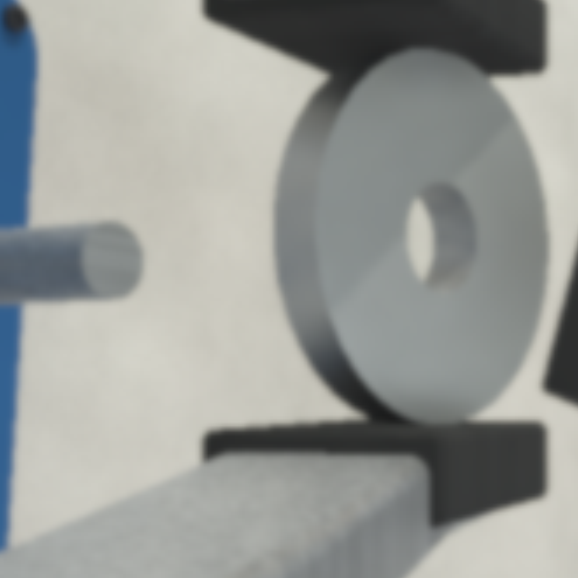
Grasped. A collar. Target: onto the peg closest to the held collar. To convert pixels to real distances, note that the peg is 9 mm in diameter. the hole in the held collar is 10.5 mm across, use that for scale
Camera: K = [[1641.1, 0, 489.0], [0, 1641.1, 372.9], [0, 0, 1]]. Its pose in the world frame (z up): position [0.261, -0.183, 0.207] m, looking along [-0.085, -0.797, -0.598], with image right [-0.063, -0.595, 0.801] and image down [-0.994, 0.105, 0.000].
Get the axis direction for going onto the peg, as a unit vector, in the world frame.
[0.00, 0.00, -1.00]

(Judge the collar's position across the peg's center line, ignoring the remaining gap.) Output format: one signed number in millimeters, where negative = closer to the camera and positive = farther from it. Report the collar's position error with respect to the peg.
-2

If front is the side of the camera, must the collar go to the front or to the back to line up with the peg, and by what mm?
To the back, 2 mm.

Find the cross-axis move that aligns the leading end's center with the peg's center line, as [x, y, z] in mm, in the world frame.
[-0.2, -2.1, 0.0]

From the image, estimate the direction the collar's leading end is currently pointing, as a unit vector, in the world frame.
[0.00, 0.00, -1.00]

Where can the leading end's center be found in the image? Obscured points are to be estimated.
(398, 240)

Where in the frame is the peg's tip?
(113, 260)

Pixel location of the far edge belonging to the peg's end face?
(143, 258)

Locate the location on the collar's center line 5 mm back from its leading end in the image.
(439, 238)

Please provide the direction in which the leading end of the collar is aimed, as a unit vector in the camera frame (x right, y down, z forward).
[-0.80, 0.00, 0.60]

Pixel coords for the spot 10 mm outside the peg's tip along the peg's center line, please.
(174, 256)

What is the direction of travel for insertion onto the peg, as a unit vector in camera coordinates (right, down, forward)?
[-0.80, 0.00, 0.60]

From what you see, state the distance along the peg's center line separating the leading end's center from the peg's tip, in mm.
44

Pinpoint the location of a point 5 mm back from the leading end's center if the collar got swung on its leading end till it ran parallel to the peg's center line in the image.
(439, 238)

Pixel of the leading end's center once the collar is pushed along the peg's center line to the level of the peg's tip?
(98, 259)

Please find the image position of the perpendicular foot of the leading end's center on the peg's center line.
(412, 241)
